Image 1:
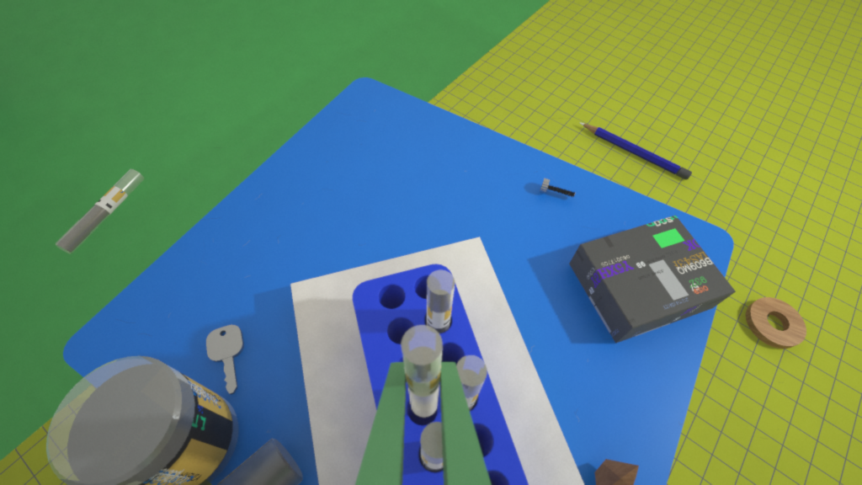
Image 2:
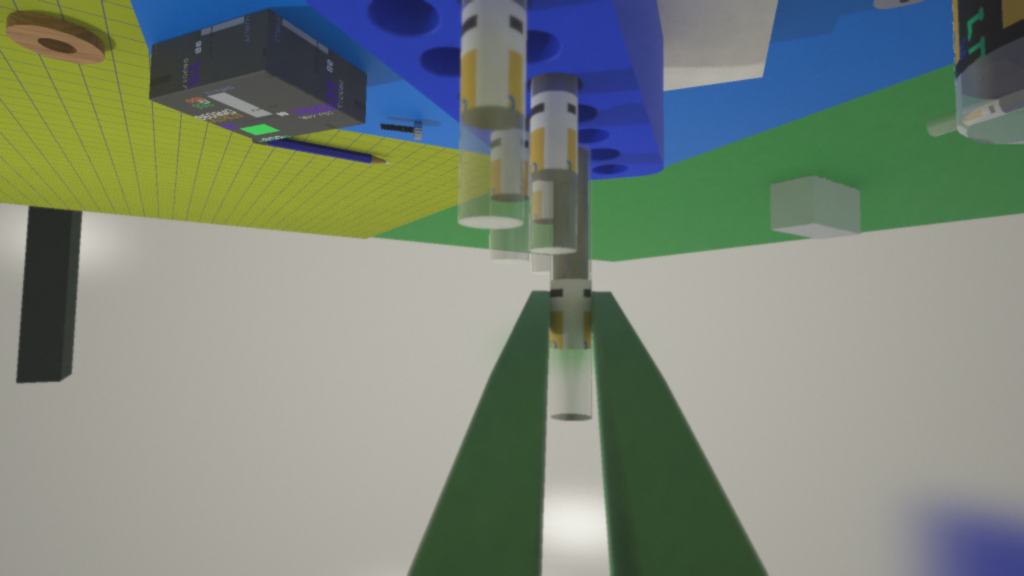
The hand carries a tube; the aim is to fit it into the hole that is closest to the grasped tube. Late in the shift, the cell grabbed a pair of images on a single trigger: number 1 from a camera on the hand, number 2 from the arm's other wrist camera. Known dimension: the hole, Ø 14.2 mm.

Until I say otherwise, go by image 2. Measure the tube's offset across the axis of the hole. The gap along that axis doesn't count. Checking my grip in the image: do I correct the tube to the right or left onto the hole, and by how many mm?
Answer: Right, 0.8 mm
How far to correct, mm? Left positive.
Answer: -0.8 mm
